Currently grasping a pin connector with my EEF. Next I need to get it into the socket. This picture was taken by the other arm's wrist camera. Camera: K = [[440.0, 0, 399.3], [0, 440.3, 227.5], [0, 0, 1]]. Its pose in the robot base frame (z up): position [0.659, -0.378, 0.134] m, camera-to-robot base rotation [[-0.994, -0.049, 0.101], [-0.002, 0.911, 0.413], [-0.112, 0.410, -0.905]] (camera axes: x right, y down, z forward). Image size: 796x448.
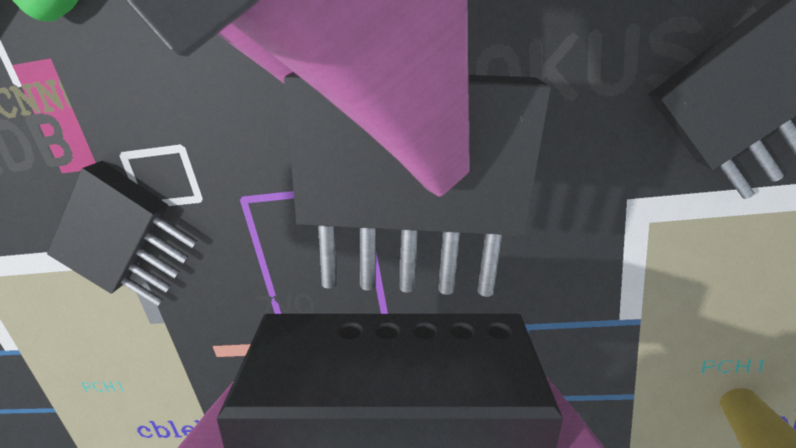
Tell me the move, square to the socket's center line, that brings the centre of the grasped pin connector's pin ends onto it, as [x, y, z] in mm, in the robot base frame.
[-3.9, 0.0, -0.2]

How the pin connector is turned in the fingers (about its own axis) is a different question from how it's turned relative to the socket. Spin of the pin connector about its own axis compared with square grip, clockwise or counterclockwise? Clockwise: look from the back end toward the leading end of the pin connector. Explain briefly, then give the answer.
Across its leading end, its midline runs from (322, 283) to (492, 292)
Square in the fingers, that would run from (325, 310) to (476, 268)
So it's rolled about 30° clockwise
Answer: Clockwise

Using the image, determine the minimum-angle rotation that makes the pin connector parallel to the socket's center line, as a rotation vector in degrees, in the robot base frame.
[1, 0, 2]

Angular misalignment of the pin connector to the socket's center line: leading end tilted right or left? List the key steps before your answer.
Leading end at (407, 287)
20 mm back along its center line: (411, 197)
If it were straight, that would be at (407, 196)
The difference has a component of 3.3 px right
At about 5.41 px/mm, that's 3.3 / 5.41 = 0.6 mm
Its back end leans asin(0.6 / 20) = 2° that way, so its leading end points left
Answer: Left

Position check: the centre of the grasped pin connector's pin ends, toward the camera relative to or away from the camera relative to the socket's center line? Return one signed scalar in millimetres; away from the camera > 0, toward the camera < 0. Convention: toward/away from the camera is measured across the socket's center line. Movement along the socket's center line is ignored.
0.1

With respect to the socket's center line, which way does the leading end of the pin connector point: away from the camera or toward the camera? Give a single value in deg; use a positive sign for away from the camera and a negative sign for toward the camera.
1

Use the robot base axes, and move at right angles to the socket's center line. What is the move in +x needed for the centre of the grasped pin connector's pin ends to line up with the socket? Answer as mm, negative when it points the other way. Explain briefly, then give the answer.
Move right ≈ 3.9 mm, along [-1.00, 0.00, -0.07]
Move away from the camera ≈ -0.1 mm, along [0.07, -0.02, -1.00]
x: 3.9 × -1.0 + -0.1 × 0.07 = -3.9 mm
Answer: -3.9

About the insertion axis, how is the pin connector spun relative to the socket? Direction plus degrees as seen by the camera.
CW 3°

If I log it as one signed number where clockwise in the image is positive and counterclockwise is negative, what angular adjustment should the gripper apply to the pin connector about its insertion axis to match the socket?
-3°
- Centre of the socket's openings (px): (424, 330)
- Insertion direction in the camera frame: [0.00, 0.90, 0.43]
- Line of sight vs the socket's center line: 51 degrees
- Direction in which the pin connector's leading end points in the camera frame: [-0.03, 0.89, 0.45]
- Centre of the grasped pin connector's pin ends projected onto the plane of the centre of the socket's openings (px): (406, 330)
